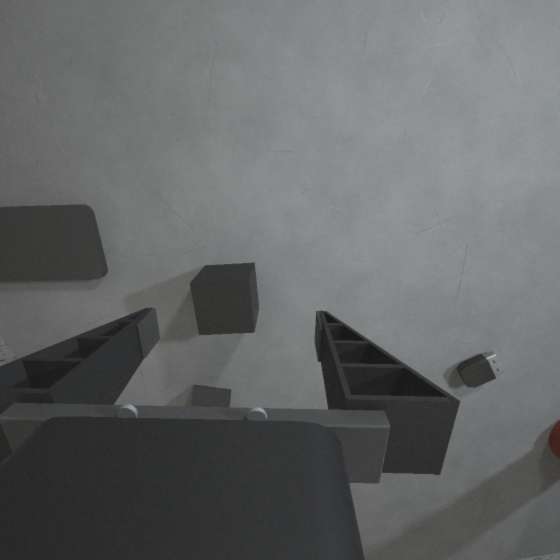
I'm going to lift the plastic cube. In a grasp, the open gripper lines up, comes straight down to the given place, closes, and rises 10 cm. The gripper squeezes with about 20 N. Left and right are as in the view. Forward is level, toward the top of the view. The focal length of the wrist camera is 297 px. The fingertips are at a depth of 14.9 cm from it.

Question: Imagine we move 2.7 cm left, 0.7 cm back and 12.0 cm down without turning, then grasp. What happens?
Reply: It's held firmly, and lifts cleanly.

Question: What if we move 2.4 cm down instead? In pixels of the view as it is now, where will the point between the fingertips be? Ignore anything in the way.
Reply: (242, 304)

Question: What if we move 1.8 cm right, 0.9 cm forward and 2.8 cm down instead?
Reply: (274, 288)

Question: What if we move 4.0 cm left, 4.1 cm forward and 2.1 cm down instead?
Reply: (161, 234)

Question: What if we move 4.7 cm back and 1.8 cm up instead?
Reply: (235, 424)

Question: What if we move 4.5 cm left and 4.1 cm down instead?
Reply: (175, 292)

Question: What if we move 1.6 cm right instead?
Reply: (268, 325)

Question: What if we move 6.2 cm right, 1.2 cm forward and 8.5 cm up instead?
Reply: (458, 468)

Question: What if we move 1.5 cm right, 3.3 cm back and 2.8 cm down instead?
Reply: (270, 349)
